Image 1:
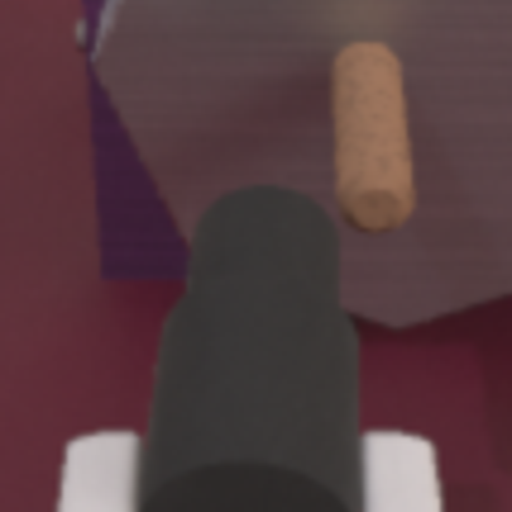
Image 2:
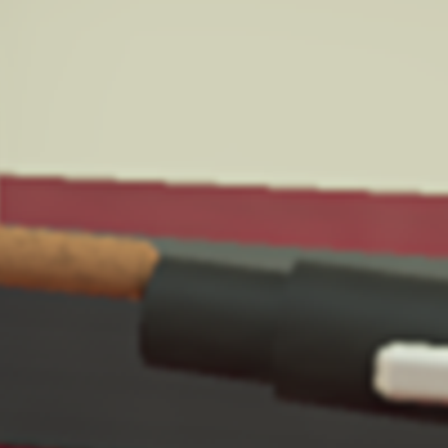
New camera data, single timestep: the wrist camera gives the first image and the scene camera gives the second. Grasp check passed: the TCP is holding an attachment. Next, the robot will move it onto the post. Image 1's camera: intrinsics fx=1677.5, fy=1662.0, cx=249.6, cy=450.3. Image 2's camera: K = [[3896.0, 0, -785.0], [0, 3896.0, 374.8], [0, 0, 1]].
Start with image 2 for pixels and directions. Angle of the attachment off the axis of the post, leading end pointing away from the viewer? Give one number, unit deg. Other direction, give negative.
+1
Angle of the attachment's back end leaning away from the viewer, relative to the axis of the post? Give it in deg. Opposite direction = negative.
-1
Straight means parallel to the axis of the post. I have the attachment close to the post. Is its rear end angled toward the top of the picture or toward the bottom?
Bottom
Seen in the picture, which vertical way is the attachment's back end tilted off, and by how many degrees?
Down, 2°
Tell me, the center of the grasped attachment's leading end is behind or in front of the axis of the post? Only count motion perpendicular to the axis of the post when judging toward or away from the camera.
In front
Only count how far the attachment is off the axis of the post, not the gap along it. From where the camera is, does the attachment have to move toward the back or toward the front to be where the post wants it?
back
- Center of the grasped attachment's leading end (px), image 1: (266, 246)
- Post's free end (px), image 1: (376, 209)
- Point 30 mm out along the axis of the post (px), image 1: (388, 365)
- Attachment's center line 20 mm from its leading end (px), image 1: (259, 353)
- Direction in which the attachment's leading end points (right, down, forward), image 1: [0.04, -0.66, 0.75]
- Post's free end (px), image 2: (155, 272)
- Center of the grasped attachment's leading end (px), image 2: (153, 310)
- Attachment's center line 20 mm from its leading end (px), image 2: (290, 329)
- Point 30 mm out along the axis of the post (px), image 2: (360, 293)
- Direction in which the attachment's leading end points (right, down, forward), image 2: [-0.90, -0.15, 0.42]
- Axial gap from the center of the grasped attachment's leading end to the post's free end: 2.4 mm
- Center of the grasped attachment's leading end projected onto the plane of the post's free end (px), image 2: (136, 308)
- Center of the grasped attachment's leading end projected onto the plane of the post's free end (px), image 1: (266, 234)
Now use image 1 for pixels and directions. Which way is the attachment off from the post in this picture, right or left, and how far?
Left, 12.7 mm
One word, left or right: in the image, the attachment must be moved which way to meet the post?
right
